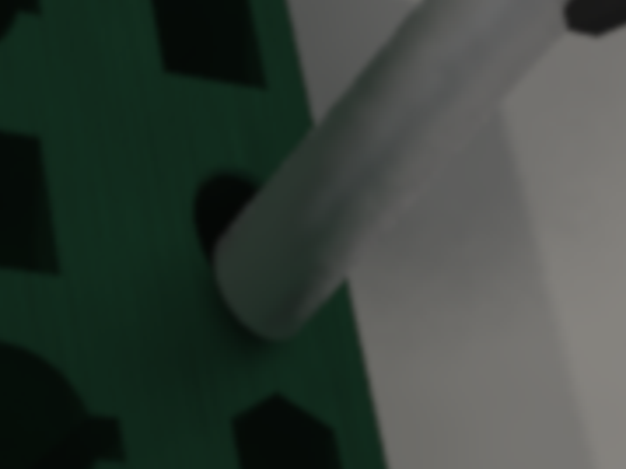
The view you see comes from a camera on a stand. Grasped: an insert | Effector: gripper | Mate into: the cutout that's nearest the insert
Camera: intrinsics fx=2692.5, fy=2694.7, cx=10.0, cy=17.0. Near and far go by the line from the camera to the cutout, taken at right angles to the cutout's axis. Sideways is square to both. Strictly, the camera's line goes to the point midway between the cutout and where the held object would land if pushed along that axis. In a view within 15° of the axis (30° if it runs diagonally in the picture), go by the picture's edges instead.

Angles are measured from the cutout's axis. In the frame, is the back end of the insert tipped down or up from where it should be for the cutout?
up

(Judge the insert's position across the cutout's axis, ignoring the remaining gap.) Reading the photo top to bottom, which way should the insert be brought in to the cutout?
Toward the top

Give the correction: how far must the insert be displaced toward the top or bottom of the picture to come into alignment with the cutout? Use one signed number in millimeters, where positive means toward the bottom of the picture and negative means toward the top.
-7.3 mm

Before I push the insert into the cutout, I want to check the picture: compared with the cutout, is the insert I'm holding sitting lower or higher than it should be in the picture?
lower

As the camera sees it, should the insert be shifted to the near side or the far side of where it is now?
the far side

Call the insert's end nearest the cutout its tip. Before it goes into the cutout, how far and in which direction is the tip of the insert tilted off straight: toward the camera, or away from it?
5° toward the camera

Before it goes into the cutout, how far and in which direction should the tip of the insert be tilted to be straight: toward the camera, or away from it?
5° away from the camera

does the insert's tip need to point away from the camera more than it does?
yes
